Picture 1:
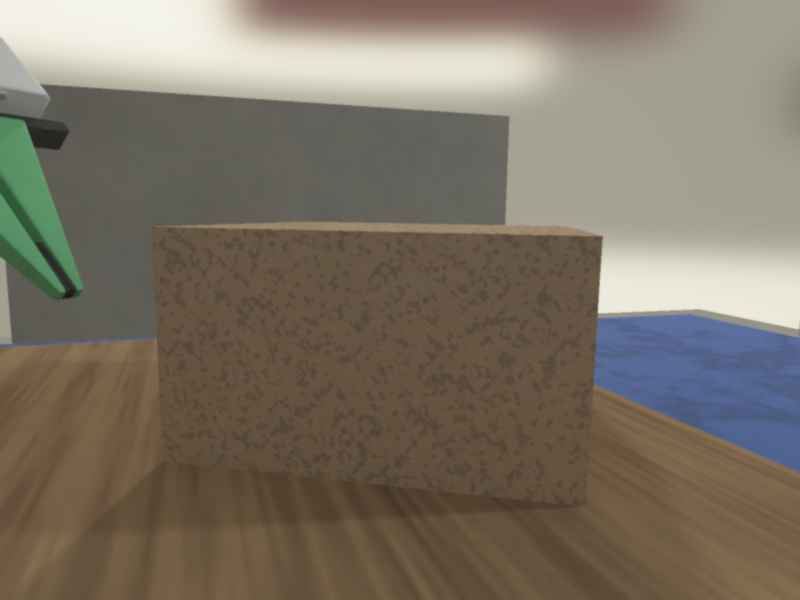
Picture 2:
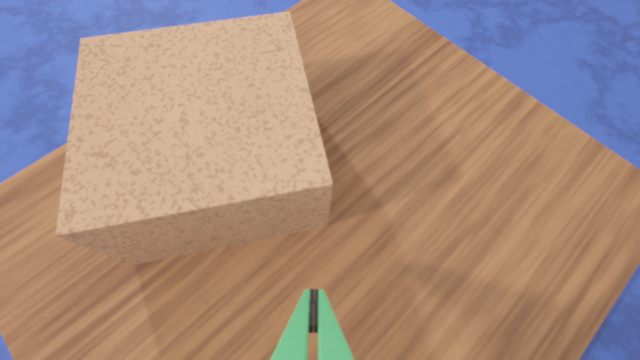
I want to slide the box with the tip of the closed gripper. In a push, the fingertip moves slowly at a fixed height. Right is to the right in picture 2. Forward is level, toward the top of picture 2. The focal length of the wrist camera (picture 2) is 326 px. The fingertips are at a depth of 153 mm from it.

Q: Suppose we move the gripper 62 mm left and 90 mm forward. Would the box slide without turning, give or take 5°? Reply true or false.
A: true

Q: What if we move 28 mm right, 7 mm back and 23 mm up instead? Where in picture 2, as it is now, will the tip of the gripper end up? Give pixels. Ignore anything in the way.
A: [384, 304]

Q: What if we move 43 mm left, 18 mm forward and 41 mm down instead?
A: [243, 267]

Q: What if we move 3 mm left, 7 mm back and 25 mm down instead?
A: [309, 311]
